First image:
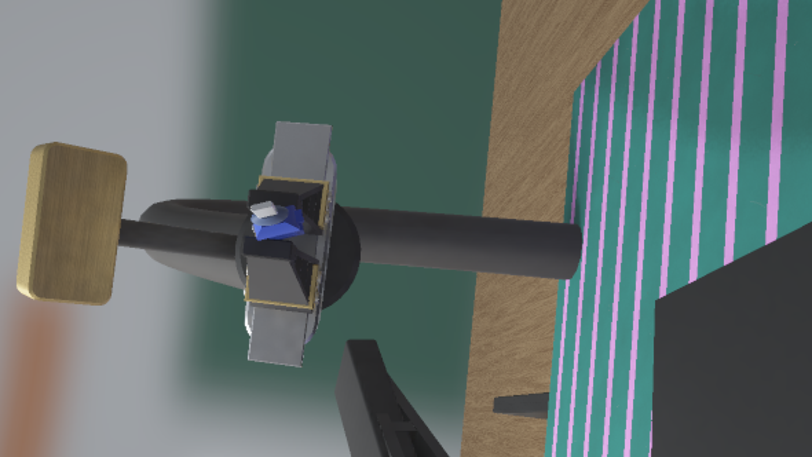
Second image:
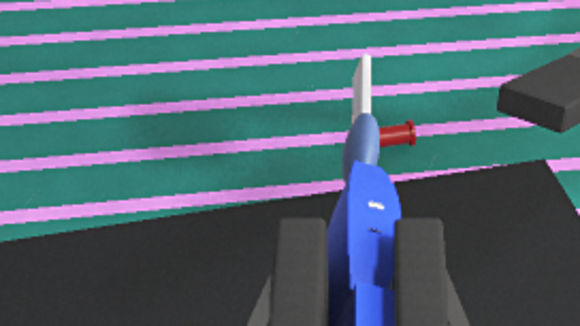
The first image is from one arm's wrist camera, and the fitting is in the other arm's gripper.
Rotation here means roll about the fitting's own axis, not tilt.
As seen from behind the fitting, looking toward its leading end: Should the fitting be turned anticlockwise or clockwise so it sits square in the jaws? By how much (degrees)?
19° anticlockwise

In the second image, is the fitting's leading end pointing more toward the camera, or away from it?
away

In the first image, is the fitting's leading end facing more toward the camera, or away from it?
toward
